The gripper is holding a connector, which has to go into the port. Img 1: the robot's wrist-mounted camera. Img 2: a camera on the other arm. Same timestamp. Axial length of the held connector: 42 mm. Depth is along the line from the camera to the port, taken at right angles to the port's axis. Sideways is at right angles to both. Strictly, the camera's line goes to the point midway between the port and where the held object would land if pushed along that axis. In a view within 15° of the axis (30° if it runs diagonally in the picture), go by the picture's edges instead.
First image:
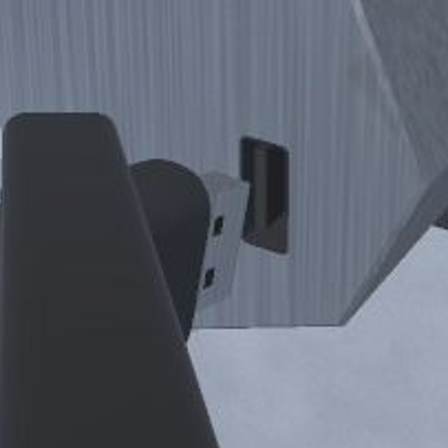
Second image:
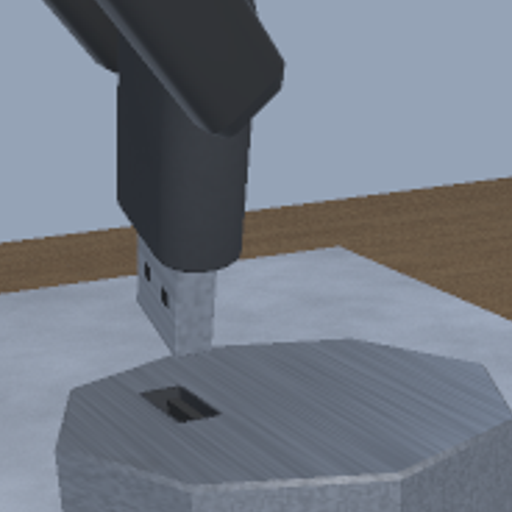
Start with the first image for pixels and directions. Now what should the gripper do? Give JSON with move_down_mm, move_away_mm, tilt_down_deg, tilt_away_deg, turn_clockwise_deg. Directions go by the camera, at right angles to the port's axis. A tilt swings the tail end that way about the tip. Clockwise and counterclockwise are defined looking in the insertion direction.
{"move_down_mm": 0.2, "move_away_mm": 0.7, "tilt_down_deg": 11, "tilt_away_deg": 16, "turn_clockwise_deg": -1}
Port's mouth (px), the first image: [264, 195]
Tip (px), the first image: [221, 233]
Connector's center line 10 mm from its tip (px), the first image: [170, 253]
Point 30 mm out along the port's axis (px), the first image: [102, 351]
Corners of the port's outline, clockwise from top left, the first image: [242, 137], [286, 149], [285, 252], [243, 239]
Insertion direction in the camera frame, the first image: [0.59, -0.42, 0.69]
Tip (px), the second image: [173, 327]
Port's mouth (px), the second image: [179, 403]
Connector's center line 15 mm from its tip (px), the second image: [178, 202]
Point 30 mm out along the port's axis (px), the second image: [157, 129]
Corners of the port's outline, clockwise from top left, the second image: [141, 393], [179, 386], [220, 414], [180, 422]
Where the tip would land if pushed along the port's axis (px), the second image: [179, 405]
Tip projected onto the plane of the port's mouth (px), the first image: [266, 190]
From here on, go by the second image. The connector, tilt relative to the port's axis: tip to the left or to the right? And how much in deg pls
6° left
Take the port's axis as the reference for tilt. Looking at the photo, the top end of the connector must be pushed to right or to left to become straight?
left
